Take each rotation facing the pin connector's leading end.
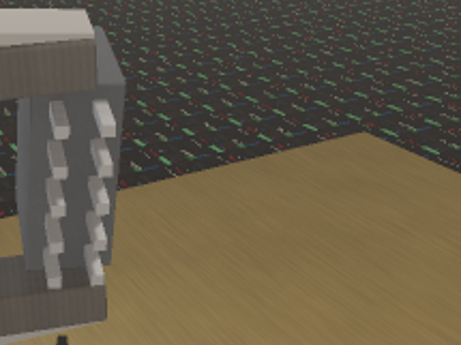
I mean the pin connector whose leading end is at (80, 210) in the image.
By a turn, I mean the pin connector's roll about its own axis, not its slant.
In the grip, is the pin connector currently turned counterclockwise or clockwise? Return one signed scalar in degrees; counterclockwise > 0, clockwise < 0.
-6
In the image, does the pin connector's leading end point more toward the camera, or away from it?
Toward
